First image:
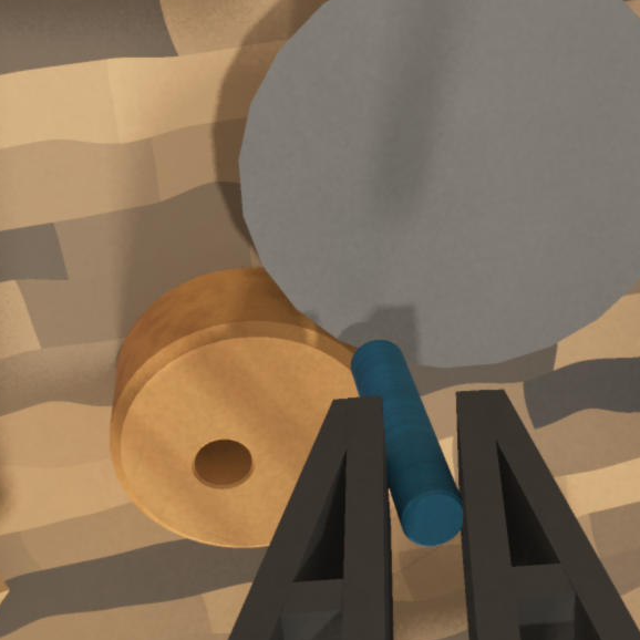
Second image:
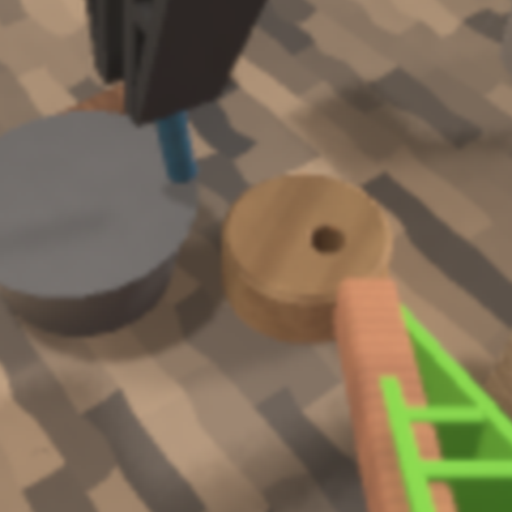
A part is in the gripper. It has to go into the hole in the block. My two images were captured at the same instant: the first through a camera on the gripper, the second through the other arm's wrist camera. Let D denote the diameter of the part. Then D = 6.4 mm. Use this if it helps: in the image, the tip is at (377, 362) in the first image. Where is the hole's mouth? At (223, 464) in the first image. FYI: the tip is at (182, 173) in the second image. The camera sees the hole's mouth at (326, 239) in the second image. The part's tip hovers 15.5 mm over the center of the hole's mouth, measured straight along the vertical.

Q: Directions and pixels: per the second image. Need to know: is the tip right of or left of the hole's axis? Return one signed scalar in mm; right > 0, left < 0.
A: -30.6
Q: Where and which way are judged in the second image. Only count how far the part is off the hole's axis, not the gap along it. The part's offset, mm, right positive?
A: -30.6 mm
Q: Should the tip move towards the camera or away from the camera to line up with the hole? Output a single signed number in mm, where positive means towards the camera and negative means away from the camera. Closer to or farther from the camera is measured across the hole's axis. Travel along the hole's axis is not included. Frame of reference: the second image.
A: 4.3
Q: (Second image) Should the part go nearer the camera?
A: Yes
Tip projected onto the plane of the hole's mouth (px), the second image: (185, 221)
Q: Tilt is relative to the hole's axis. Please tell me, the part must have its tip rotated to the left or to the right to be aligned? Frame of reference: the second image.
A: To the left.
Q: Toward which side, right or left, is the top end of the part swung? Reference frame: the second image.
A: left
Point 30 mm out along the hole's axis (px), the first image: (225, 618)
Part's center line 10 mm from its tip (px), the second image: (174, 139)
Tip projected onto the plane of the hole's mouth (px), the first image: (364, 298)
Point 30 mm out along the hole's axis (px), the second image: (336, 139)
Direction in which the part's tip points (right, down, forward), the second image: [0.16, 0.66, 0.73]
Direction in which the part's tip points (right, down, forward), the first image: [-0.27, -0.38, 0.88]
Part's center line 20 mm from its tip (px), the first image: (407, 446)
